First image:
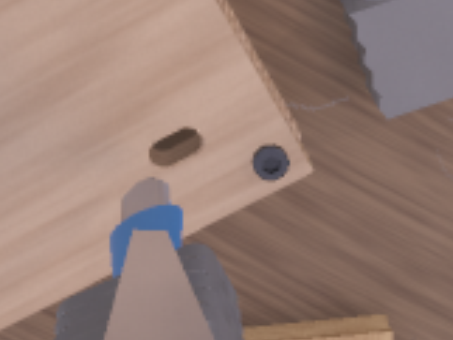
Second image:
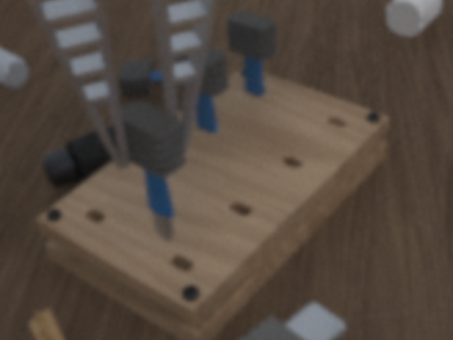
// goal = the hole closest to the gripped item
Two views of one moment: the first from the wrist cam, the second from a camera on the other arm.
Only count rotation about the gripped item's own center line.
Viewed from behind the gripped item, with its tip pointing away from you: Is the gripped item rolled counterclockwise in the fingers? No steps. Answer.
Yes

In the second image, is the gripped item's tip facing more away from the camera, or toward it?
Away

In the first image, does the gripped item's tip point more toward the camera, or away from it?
Away

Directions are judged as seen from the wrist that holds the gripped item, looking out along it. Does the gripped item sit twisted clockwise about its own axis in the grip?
No
